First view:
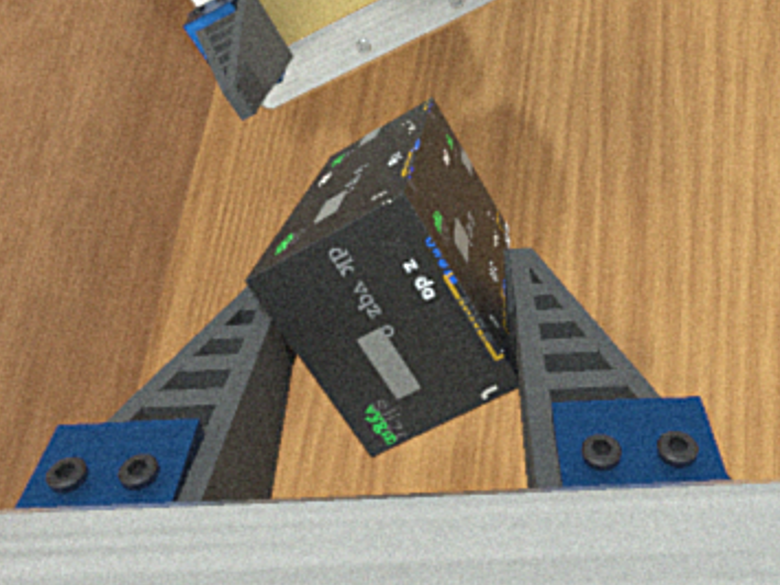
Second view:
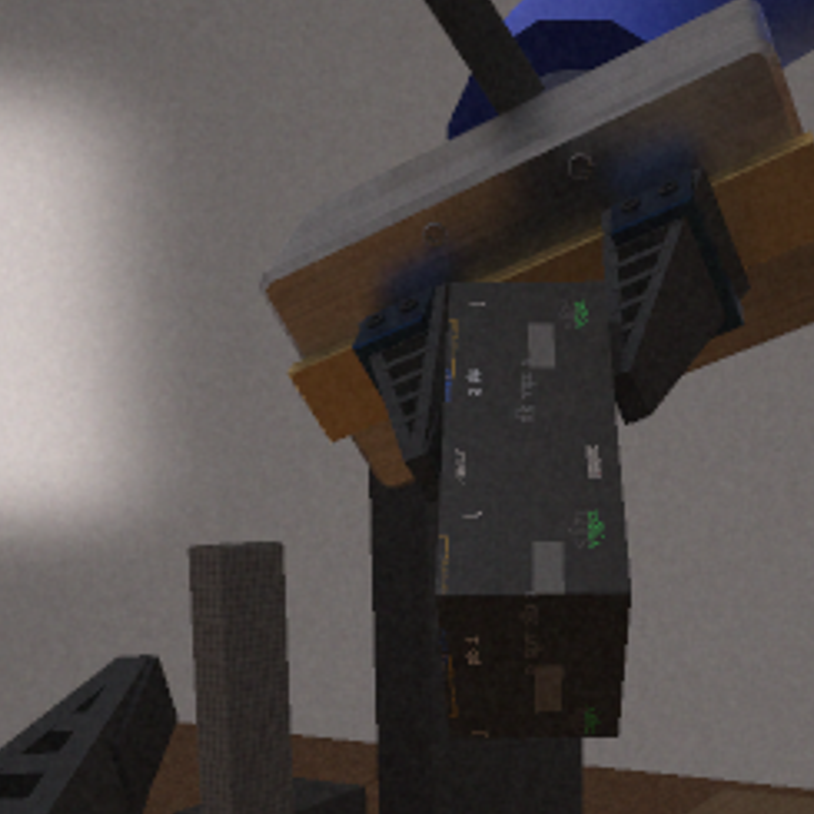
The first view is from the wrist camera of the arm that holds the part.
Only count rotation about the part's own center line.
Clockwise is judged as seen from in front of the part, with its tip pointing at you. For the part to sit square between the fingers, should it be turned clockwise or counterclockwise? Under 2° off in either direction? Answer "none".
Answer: Counterclockwise

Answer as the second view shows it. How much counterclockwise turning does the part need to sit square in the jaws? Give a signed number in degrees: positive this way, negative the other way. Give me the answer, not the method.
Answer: +26

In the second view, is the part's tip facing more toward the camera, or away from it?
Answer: Toward
